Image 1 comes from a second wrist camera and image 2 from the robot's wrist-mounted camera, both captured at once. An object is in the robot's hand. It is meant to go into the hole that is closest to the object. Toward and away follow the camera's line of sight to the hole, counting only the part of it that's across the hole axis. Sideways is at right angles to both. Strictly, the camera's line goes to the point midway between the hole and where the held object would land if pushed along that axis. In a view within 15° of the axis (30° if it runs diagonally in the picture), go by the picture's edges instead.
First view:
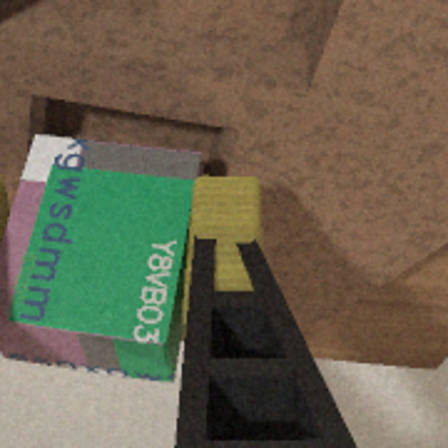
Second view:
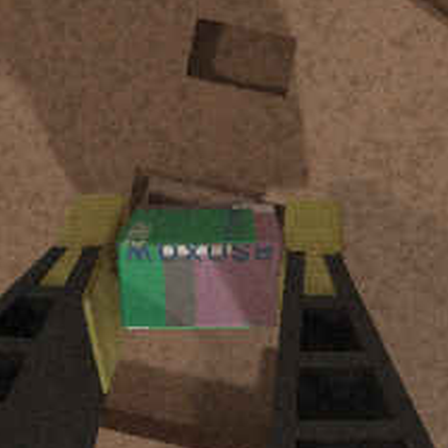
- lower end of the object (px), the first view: (122, 168)
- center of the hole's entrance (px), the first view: (127, 154)
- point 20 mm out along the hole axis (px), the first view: (112, 265)
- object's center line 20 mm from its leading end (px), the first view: (94, 284)
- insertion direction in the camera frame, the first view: [0.03, -0.69, 0.72]
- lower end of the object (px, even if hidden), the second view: (206, 240)
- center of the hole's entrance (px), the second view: (206, 232)
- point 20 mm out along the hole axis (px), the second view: (192, 264)
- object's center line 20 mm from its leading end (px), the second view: (202, 268)
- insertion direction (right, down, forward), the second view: [-0.03, -0.07, 1.00]
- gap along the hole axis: 3.1 mm
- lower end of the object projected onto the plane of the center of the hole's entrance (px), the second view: (208, 235)
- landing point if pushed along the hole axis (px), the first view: (124, 151)
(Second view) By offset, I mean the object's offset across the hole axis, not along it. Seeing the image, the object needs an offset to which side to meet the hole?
The left
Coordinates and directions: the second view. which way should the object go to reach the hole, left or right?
left
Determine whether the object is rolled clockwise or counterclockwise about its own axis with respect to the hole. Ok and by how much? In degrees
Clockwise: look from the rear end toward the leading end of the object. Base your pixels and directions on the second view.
12° counterclockwise
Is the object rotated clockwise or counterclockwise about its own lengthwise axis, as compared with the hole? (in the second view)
counterclockwise
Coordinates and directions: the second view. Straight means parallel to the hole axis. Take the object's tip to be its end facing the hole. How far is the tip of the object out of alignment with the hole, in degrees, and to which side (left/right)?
3 degrees, left
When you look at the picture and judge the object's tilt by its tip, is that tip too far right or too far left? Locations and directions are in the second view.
The tip is too far left.
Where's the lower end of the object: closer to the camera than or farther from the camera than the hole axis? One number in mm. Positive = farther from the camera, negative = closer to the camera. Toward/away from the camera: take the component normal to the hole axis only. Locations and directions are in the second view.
0.4
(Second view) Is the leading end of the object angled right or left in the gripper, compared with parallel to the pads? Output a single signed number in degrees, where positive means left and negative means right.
7
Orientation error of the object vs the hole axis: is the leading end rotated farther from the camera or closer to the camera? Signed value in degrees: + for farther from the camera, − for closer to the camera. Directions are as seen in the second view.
4
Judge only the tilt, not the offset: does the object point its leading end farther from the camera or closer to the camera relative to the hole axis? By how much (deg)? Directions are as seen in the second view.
4° farther
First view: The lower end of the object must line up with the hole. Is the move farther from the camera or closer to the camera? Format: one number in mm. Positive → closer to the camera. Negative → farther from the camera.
-0.5
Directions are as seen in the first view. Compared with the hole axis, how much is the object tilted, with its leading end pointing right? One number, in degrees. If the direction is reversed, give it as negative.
4
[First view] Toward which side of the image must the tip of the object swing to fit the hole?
Left
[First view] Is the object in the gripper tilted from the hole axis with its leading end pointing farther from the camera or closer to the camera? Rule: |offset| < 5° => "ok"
ok
